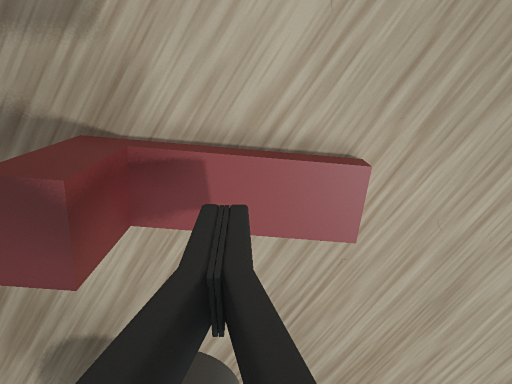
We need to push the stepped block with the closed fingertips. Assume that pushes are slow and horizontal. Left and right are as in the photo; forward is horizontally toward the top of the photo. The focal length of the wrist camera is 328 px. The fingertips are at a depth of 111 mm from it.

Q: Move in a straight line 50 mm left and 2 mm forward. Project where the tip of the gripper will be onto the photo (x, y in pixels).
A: (76, 227)

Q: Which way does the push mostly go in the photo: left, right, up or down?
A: left

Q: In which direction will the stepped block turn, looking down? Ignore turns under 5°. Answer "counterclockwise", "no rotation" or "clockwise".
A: no rotation

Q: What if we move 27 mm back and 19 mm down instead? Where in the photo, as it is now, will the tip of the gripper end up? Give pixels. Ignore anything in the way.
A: (232, 270)

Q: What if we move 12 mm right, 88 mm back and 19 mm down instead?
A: (259, 378)
